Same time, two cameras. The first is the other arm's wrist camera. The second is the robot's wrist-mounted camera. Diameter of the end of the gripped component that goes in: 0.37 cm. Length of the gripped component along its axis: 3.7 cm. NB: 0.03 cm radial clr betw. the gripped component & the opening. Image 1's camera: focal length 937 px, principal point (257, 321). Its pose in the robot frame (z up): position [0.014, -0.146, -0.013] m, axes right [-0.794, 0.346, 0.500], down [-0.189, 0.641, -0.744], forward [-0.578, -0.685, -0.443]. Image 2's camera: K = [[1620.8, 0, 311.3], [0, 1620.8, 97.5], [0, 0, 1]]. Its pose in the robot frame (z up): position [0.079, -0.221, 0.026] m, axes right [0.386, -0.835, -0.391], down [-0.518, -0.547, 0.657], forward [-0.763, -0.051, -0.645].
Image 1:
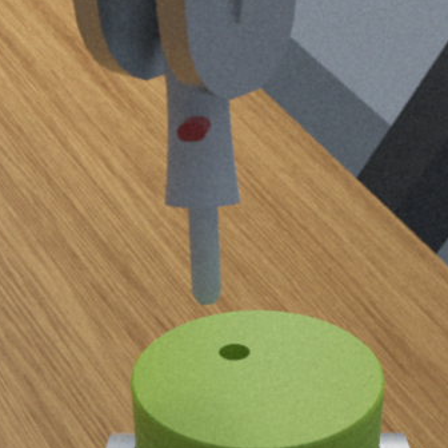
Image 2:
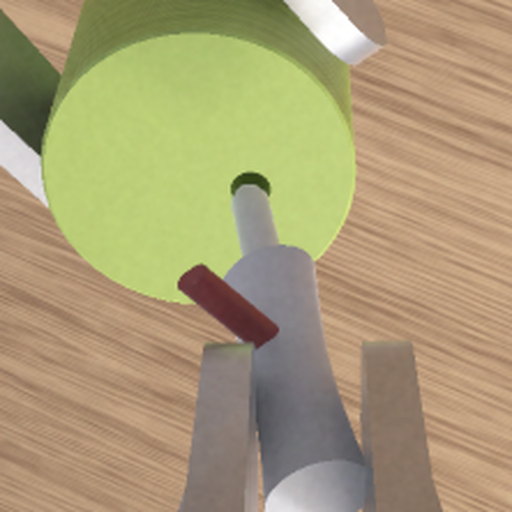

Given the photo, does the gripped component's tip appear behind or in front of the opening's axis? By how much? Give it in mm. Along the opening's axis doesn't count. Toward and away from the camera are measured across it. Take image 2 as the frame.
5.1 mm in front
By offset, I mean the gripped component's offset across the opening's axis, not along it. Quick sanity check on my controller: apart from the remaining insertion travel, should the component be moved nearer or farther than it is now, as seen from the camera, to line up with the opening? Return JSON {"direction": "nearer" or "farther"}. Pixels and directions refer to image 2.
{"direction": "farther"}
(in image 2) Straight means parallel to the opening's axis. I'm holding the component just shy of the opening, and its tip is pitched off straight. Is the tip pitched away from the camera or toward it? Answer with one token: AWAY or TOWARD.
TOWARD
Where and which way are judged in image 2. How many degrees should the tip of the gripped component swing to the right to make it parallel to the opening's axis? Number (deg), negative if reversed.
10.5
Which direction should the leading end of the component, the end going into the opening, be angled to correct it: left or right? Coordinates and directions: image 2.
right
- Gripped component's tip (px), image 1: (207, 302)
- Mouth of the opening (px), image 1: (234, 351)
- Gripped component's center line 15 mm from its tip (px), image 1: (201, 179)
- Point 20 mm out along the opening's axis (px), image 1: (232, 211)
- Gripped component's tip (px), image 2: (247, 193)
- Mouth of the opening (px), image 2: (250, 189)
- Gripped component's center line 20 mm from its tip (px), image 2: (282, 340)
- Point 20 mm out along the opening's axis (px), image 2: (245, 297)
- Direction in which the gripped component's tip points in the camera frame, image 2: [-0.18, -0.59, 0.79]
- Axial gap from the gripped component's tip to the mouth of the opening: 9.7 mm
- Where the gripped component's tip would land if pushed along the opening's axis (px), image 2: (250, 145)
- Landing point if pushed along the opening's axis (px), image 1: (209, 368)
